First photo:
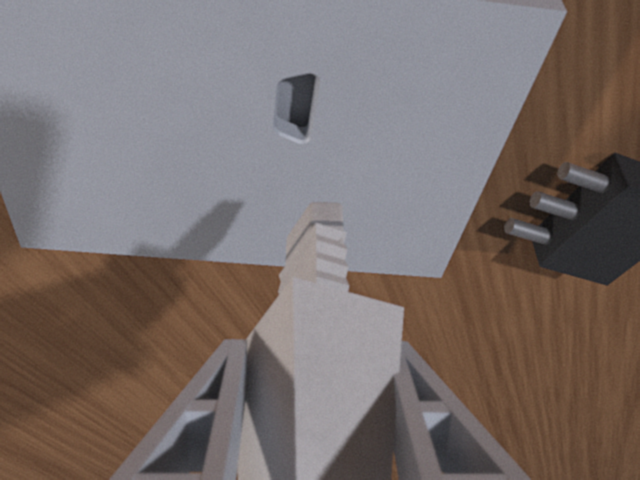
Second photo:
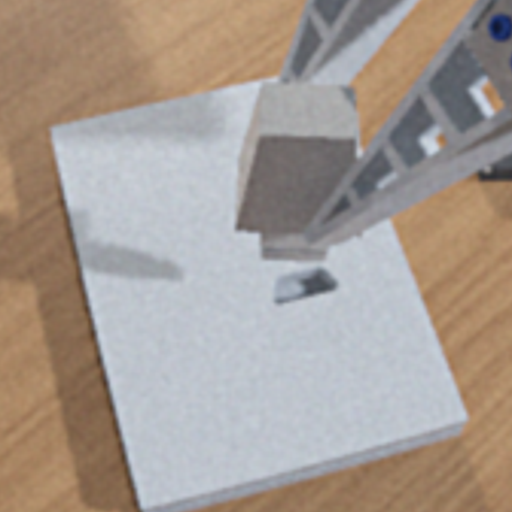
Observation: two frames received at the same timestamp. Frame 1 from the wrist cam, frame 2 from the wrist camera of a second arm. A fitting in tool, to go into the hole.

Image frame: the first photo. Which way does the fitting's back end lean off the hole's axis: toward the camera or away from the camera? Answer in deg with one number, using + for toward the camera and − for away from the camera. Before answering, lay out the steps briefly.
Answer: Tip at (311, 224)
50 mm back along its center line: (311, 471)
If it were straight, that would be at (311, 471)
The difference has a component of 0.0 px away from the camera
At about 2.37 px/mm, that's 0.0 / 2.37 = 0.0 mm
Its back end leans asin(0.0 / 50) = 0° that way
Answer: 0
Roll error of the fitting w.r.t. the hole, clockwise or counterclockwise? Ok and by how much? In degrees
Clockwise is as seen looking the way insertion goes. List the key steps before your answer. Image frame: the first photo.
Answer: Across its tip, its midline runs from (298, 220) to (323, 228)
Matched to the hole, that would run from (297, 222) to (325, 225)
So it's rolled about 18° clockwise
Answer: 18 degrees clockwise
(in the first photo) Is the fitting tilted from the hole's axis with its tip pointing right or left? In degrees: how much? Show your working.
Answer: Tip at (311, 224)
50 mm back along its center line: (311, 471)
If it were straight, that would be at (311, 471)
The difference has a component of 0.0 px right
At about 6.6 px/mm, that's 0.0 / 6.6 = 0.0 mm
Its back end leans asin(0.0 / 50) = 0° that way
Answer: 0 degrees
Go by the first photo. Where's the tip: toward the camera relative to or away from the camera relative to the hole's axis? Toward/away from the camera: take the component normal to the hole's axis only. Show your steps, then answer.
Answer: The first photo: tip at (311, 224), hole at (295, 109)
The second photo: tip at (293, 251), hole at (302, 284)
Let g be the gap along the axis, d the offset away from the first photo's camera, and s the offset to the right in the first photo
s ≈ 3.7 mm
In the first photo it looks 22.7 mm out along the axis: 0.62 g + 0.78 d - 0.02 s = 22.7
In the second photo it looks 8.1 mm out along the axis: 0.46 g - 0.44 d - 0.78 s = 8.1
Solving: g = 29.4 mm, d = 5.8 mm
Answer: Away
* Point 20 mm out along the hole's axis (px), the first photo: (293, 170)
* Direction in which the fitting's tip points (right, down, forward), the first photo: [-0.01, -0.77, 0.64]
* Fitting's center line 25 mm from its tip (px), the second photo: (299, 199)
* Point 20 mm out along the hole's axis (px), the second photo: (306, 250)
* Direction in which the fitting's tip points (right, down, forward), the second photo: [-0.04, 0.48, 0.88]
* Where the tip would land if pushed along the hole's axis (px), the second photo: (288, 302)
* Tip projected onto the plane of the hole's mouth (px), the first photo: (311, 129)
